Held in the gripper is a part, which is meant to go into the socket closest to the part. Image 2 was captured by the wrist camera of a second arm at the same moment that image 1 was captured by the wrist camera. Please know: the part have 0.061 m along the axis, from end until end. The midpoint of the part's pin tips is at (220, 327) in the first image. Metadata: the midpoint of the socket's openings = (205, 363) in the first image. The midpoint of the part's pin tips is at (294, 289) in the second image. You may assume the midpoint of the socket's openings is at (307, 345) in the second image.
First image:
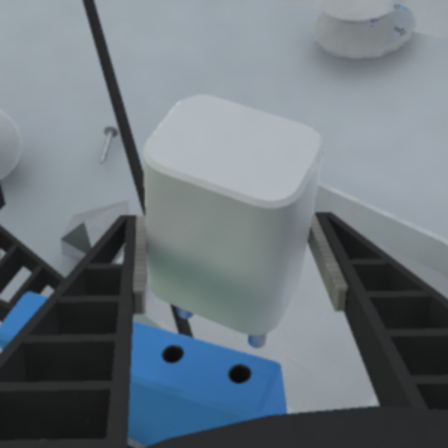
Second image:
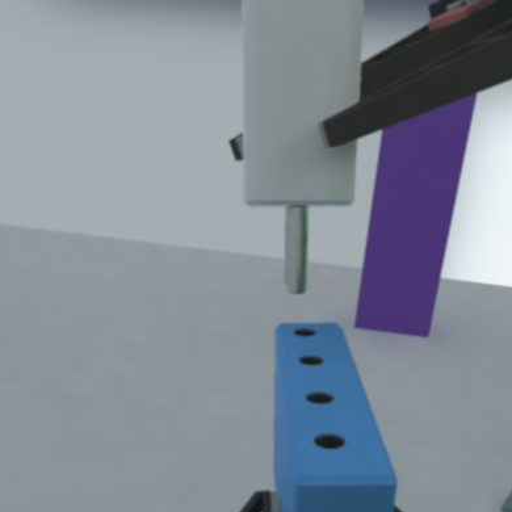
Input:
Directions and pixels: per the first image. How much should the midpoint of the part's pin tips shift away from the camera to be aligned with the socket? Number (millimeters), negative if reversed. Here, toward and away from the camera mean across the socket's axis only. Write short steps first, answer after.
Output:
The first image: tip at (220, 327), socket at (205, 363)
The second image: tip at (294, 289), socket at (307, 345)
Let g be the gap along the axis, d the offset away from the first image's camera, and s the offset to the right in the first image
s ≈ 5.8 mm
In the first image it looks 7.7 mm out along the axis: 0.61 g + 0.79 d - 0.02 s = 7.7
In the second image it looks 13.4 mm out along the axis: 0.93 g - 0.23 d + 0.27 s = 13.4
Solving: g = 12.7 mm, d = 0.1 mm
Answer: -0.1

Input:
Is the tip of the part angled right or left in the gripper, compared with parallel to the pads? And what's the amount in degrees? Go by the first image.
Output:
0°

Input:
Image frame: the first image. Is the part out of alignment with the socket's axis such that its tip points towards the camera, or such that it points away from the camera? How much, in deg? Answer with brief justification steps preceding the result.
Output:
Tip at (220, 327)
50 mm back along its center line: (231, 183)
If it were straight, that would be at (187, 171)
The difference has a component of 17.8 px towards the camera
At about 3.14 px/mm, that's 17.8 / 3.14 = 5.7 mm
Its back end leans asin(5.7 / 50) = 7° that way, so its tip points away from the camera
Answer: away, 7°

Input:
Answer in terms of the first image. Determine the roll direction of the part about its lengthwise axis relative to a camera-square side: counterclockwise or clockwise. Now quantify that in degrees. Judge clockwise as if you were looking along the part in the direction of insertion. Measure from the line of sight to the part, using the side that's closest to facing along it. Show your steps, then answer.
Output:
Across its tip, its midline runs from (178, 309) to (264, 345)
Square to the camera, that would run from (173, 322) to (268, 331)
So it's rolled about 21° clockwise
Answer: clockwise, 21°

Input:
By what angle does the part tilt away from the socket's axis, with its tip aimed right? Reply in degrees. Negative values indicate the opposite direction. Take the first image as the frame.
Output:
-9

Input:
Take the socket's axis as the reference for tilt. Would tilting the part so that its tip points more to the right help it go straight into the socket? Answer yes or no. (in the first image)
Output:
yes

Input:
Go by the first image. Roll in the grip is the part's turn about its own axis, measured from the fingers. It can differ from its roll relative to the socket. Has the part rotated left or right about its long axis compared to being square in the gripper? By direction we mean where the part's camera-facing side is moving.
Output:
left
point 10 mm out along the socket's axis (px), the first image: (199, 339)
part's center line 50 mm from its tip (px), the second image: (299, 54)
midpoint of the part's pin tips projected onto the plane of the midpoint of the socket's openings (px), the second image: (293, 339)
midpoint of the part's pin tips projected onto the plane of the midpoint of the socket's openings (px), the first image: (227, 358)

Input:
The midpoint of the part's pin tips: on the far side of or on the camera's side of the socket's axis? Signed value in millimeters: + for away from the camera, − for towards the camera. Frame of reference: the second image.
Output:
4.4
